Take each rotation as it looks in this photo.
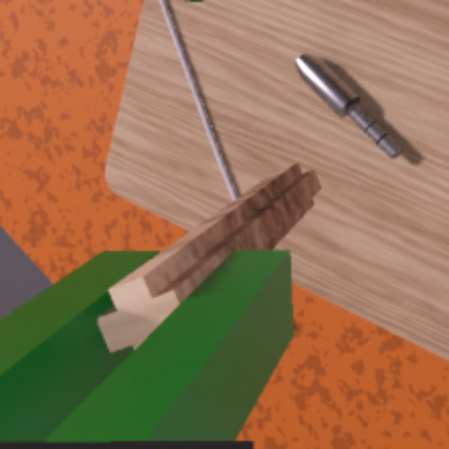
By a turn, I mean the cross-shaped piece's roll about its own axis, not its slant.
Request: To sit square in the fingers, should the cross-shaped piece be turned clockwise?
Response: yes
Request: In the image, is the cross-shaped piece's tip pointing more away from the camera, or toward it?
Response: away
